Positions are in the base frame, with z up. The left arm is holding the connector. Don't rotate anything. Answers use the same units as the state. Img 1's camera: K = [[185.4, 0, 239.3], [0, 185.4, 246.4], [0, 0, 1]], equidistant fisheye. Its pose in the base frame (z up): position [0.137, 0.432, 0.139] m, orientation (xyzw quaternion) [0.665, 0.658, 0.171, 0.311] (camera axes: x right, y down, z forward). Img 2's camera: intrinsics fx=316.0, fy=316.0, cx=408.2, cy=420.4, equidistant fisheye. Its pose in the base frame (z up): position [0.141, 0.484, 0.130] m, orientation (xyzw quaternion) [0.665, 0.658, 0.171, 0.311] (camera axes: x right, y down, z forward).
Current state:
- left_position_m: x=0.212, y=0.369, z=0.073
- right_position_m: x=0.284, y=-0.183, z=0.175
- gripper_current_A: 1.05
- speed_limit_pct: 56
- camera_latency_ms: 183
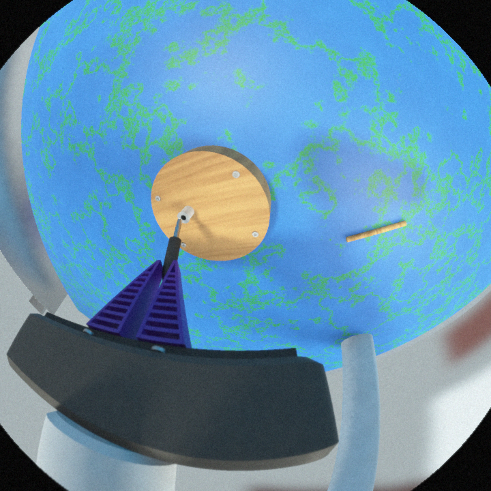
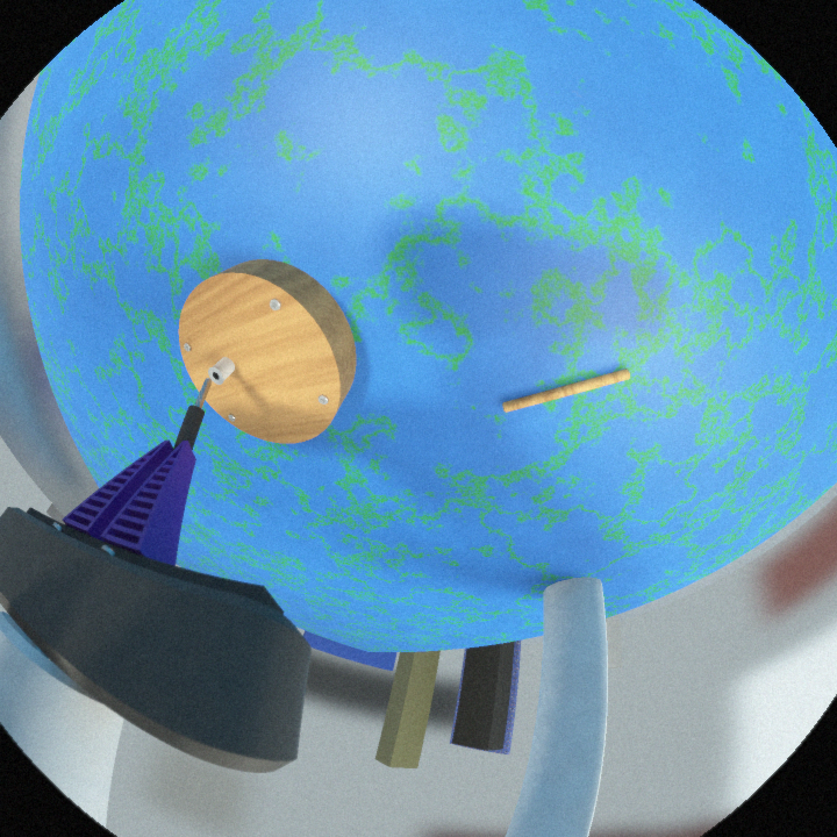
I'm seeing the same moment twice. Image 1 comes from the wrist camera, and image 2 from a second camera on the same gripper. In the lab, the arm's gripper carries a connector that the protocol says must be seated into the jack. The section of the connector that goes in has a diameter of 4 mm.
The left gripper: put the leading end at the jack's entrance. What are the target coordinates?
x=0.213, y=0.370, z=0.068
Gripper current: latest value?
1.05 A
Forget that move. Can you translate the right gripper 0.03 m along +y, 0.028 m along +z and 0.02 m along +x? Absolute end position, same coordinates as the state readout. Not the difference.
x=0.304, y=-0.153, z=0.203
